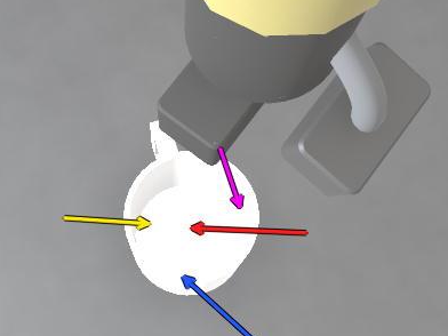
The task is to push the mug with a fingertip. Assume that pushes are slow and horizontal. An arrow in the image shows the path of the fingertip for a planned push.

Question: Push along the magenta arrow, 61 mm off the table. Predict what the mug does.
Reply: It slides, and turns clockwise by about 35° (seen from above).
